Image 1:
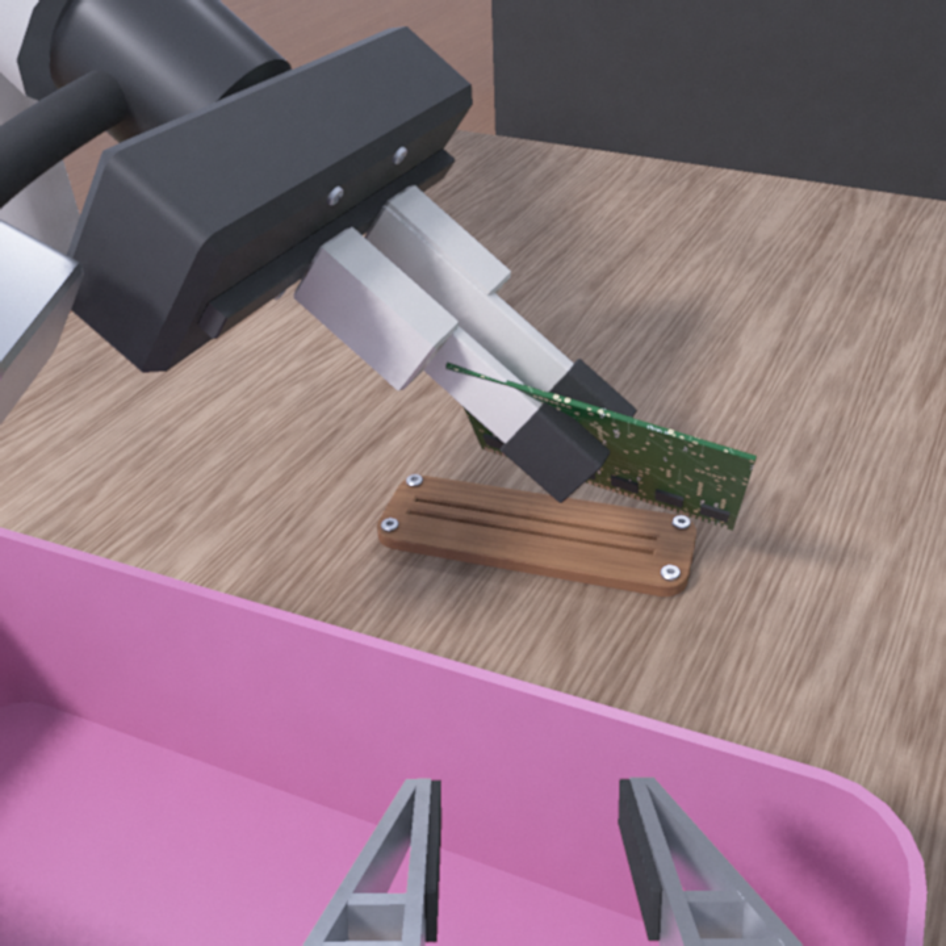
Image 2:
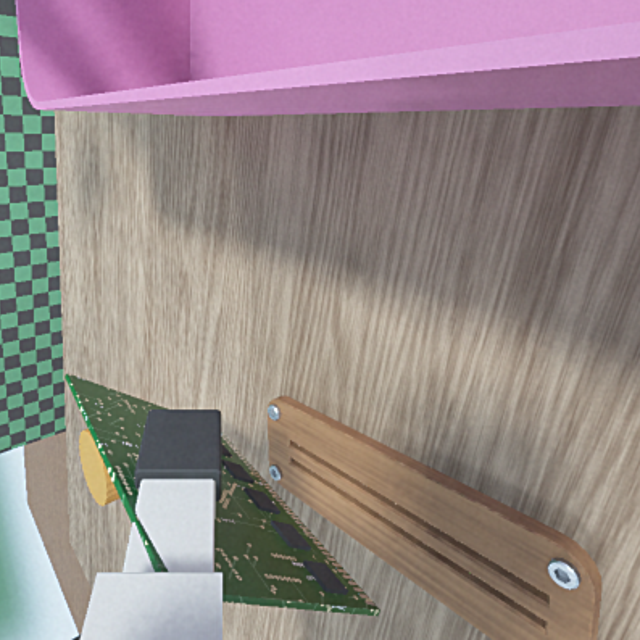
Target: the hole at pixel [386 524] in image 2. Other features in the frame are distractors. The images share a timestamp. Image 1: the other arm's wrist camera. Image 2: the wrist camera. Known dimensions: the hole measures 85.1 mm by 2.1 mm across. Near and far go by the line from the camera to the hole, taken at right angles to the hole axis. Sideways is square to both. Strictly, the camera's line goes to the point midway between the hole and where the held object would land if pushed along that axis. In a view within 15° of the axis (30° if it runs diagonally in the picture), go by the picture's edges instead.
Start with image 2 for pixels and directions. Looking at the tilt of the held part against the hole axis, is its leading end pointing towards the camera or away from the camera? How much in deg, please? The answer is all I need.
away, 25°
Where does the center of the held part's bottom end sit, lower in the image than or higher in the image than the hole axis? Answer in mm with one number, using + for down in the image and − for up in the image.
-21.3
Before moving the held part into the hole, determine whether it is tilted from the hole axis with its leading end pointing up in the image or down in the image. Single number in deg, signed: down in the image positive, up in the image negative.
24
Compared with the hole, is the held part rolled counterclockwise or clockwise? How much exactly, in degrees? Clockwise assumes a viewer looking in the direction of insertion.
clockwise, 8°
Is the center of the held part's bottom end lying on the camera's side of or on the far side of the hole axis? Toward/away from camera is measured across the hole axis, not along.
far side
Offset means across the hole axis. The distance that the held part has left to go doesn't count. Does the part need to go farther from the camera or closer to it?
Closer to the camera, by 13.2 mm.
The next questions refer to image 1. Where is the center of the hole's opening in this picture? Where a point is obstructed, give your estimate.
[532, 517]
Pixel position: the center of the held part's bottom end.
[604, 486]
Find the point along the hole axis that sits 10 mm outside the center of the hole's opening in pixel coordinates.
[532, 494]
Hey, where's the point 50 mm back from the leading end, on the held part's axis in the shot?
[597, 431]
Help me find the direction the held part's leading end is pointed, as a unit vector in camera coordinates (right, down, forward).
[0.16, 0.31, 0.94]
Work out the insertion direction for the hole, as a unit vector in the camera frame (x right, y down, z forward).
[0.04, 0.79, 0.61]
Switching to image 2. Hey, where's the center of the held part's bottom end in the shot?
[278, 499]
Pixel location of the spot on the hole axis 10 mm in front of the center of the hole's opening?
[365, 539]
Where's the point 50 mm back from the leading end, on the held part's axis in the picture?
[154, 465]
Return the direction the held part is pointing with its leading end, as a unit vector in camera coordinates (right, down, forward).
[0.72, 0.45, 0.53]
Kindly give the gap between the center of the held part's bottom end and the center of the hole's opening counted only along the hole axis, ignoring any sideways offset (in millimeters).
21.3 mm
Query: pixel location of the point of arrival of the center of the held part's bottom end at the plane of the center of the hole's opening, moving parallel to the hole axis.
[325, 473]
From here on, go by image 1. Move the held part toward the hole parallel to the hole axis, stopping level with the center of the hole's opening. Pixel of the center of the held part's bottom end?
[601, 536]
